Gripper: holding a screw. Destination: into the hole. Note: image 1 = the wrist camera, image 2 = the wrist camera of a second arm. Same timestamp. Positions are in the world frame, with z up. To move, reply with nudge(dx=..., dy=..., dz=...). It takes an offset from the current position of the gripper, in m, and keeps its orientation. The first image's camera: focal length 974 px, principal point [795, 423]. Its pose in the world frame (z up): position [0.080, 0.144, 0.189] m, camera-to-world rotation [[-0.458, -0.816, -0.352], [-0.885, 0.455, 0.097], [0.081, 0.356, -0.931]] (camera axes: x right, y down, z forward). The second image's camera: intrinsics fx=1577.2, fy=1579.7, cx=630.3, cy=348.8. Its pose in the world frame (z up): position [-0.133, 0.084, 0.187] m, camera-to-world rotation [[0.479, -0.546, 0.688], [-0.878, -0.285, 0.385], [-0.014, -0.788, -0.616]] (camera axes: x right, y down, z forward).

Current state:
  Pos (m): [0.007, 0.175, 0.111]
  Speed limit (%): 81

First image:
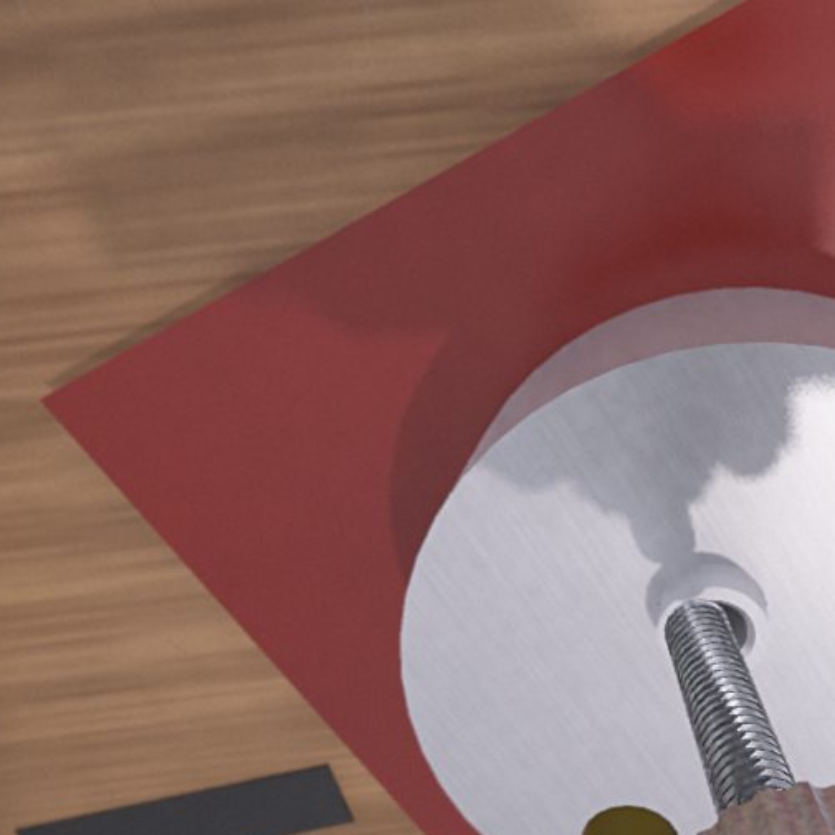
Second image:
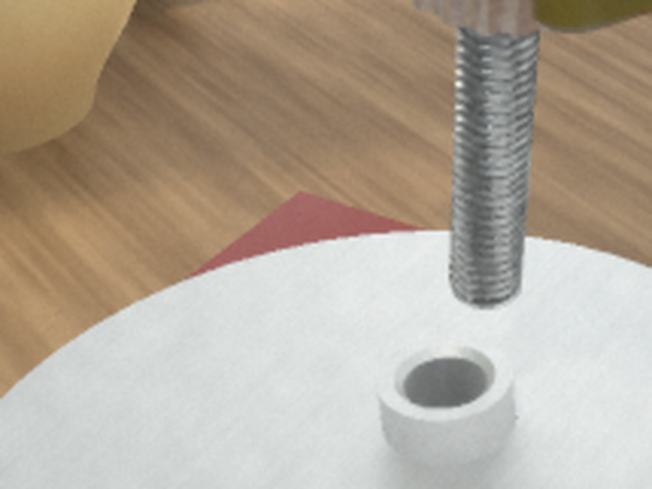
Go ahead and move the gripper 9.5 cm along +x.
nudge(dx=0.095, dy=0.000, dz=0.000)
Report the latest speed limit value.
81%
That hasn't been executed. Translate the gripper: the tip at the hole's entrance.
nudge(dx=-0.009, dy=0.002, dz=-0.010)
